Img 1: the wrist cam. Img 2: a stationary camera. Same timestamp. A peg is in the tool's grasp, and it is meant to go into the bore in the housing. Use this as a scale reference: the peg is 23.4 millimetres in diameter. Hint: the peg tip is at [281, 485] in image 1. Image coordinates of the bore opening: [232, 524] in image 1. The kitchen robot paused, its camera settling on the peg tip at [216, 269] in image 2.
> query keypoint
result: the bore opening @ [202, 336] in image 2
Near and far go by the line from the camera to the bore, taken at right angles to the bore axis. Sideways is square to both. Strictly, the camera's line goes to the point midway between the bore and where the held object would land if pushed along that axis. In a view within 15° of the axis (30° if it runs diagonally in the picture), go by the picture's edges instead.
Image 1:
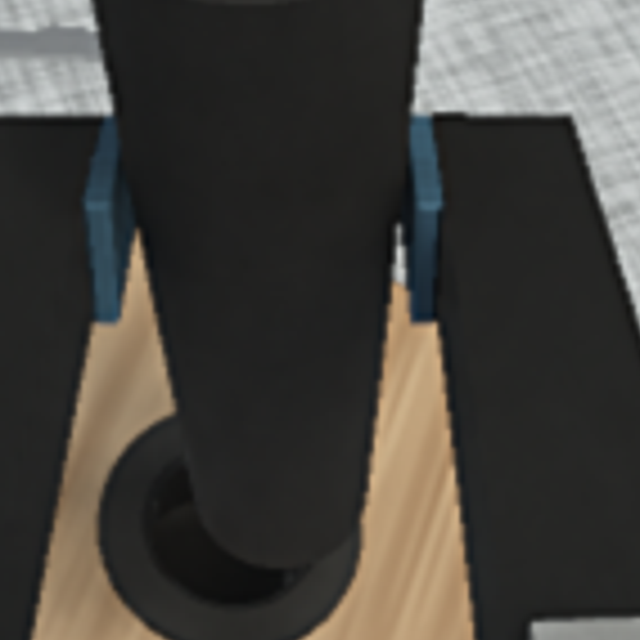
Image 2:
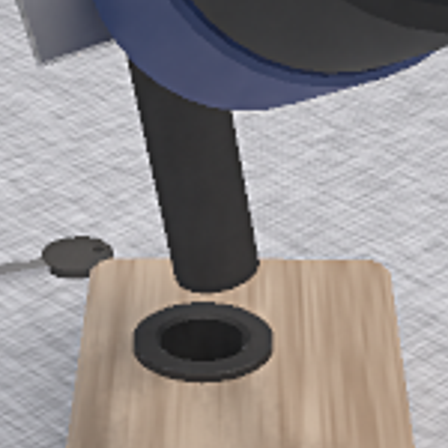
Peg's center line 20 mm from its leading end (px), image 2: [204, 206]
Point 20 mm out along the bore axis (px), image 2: [202, 273]
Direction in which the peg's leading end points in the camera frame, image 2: [0.19, 0.76, 0.62]
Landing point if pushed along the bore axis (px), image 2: [216, 336]
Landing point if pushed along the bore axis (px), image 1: [256, 532]

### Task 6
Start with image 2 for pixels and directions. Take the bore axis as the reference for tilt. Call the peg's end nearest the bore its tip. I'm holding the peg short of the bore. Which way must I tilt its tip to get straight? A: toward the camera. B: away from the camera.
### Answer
A

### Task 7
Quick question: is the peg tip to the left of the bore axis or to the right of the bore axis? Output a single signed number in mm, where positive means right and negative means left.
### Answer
3.8

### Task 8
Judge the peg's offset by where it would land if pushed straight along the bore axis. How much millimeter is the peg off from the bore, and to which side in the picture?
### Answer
3.8 mm to the right

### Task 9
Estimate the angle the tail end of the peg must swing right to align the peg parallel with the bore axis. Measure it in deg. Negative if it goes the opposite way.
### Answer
9.9

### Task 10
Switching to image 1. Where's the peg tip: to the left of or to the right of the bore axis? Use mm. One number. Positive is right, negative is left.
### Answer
3.7

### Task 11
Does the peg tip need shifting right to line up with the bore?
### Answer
No
